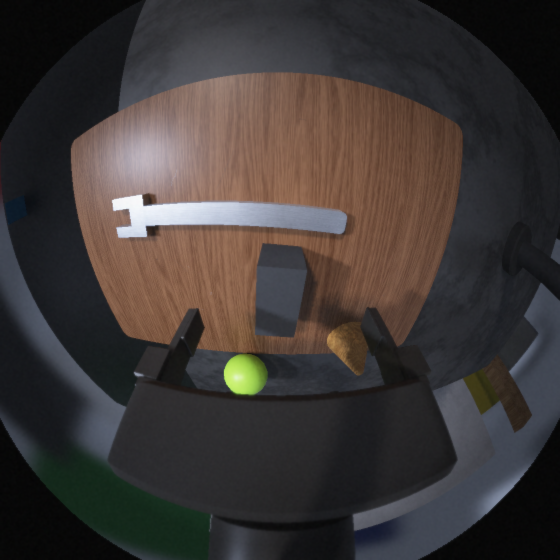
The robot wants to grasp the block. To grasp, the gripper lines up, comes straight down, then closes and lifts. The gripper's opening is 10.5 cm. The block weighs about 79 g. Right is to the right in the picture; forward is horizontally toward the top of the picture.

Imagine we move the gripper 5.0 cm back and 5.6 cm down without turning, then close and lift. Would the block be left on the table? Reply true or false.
true

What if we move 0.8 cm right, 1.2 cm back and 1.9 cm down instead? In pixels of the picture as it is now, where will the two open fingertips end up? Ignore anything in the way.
(222, 314) and (360, 312)

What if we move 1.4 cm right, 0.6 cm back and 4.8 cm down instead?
(236, 286) and (357, 285)

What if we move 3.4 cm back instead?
(213, 350) and (351, 349)

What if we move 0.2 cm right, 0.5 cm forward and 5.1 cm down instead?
(222, 273) and (346, 272)

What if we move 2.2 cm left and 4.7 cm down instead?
(196, 280) and (318, 279)

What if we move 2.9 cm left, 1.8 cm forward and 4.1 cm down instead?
(181, 265) and (313, 263)

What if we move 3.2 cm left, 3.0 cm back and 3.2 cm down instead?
(188, 317) and (306, 319)

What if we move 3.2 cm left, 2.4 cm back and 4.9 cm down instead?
(194, 300) and (305, 301)
